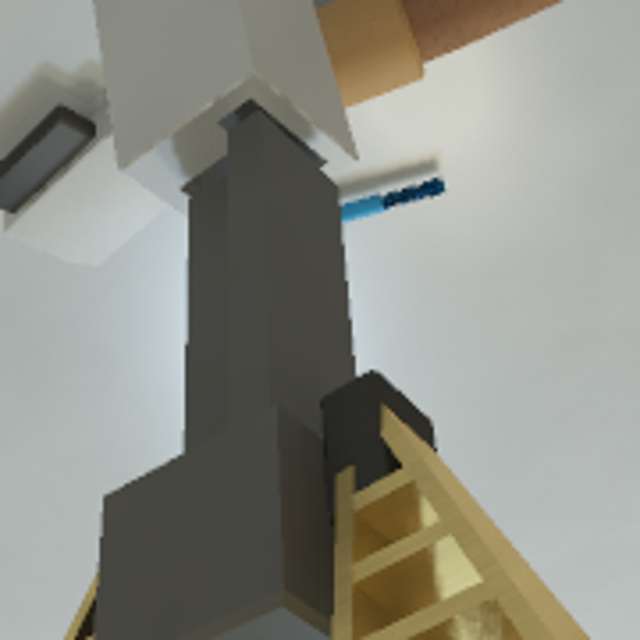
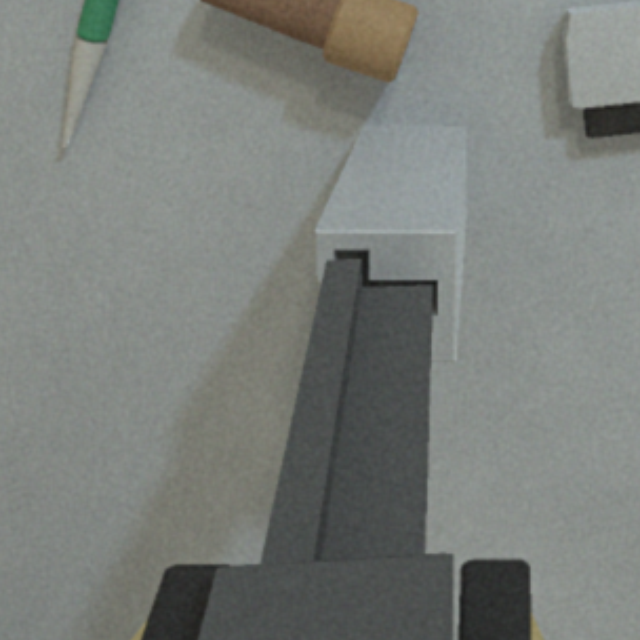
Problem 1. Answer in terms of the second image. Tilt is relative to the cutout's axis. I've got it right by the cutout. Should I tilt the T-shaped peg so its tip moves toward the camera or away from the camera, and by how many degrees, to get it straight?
Tip away from the camera, 9°
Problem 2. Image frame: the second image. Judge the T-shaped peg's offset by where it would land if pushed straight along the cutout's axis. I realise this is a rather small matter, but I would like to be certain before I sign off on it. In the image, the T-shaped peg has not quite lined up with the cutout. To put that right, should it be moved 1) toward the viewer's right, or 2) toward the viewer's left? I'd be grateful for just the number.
1
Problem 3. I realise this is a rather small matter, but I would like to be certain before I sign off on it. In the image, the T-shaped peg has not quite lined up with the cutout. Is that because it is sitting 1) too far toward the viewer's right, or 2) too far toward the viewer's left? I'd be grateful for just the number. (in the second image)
2
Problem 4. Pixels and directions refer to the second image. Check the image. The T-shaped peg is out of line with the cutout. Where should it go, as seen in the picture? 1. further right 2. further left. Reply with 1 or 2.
1
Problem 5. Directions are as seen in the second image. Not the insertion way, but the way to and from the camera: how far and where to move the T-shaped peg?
1 mm farther from the camera
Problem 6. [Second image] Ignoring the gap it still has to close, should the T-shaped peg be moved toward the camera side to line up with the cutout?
No
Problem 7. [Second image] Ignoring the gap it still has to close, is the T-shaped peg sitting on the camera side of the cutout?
Yes
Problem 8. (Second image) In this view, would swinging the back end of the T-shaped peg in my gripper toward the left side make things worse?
No
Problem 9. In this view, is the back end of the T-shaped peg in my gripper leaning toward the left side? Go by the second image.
No
